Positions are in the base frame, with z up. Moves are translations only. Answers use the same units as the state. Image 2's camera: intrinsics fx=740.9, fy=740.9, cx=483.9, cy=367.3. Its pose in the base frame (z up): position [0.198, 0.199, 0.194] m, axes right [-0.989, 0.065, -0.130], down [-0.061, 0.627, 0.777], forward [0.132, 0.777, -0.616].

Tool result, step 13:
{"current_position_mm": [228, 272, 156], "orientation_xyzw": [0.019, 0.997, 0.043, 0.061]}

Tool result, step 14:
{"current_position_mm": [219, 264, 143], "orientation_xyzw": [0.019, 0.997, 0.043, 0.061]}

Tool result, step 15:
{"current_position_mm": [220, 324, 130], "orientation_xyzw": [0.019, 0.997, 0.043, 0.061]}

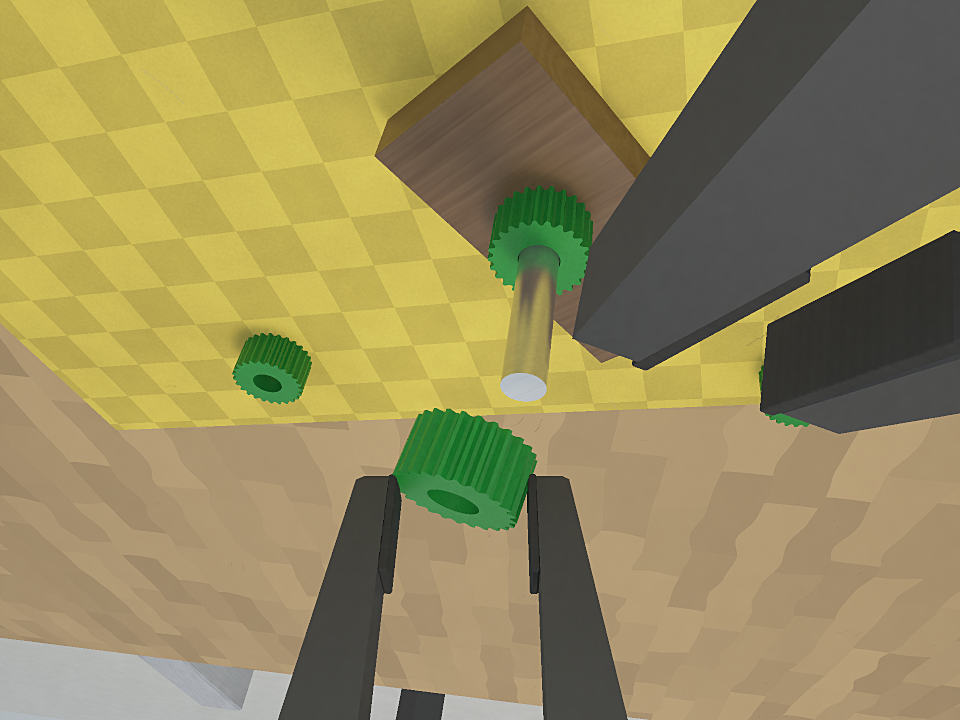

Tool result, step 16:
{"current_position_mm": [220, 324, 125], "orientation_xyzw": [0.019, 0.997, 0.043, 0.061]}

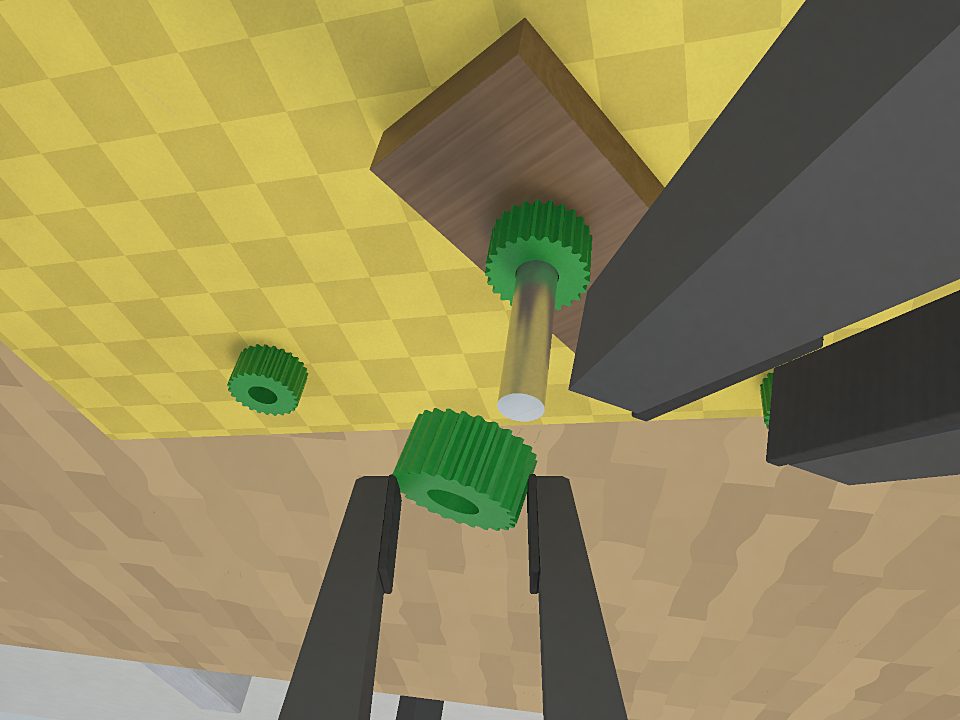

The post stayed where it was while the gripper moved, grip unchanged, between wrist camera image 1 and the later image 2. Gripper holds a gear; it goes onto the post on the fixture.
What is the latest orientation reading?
[0.019, 0.997, 0.043, 0.061]
